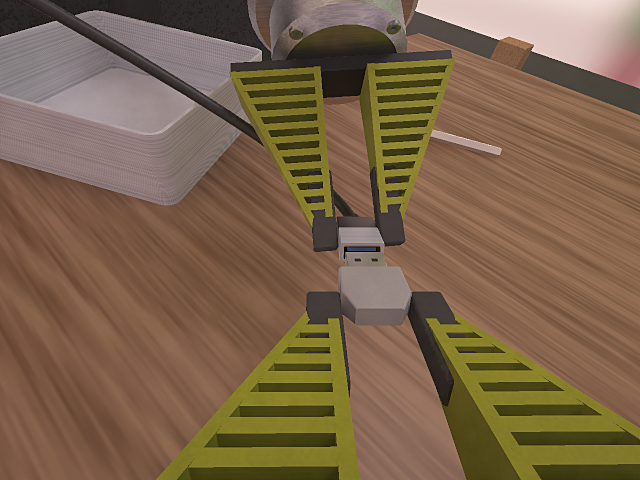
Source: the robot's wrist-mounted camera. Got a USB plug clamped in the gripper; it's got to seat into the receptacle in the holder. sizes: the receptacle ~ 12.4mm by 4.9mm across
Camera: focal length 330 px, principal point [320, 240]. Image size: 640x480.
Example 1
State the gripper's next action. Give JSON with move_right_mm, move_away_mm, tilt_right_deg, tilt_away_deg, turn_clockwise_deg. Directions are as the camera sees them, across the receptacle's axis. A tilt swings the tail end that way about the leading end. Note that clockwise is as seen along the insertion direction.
{"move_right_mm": 0.0, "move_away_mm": 0.0, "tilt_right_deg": 0, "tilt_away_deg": 0, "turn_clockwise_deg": 0}

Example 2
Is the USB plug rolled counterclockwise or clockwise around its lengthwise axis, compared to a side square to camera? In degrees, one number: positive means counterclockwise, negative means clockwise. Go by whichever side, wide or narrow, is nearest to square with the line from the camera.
-17
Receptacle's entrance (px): [362, 252]
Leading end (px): [363, 257]
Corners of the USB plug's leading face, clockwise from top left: [345, 251], [382, 251], [380, 263], [344, 263]
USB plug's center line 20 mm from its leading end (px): [372, 292]
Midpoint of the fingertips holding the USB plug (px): [373, 302]
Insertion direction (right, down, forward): [-0.01, -0.43, 0.90]
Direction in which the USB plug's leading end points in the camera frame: [-0.01, -0.43, 0.90]
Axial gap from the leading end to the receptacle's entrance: 3.4 mm
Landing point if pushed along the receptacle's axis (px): [362, 252]
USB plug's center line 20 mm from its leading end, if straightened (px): [372, 292]
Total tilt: 0°
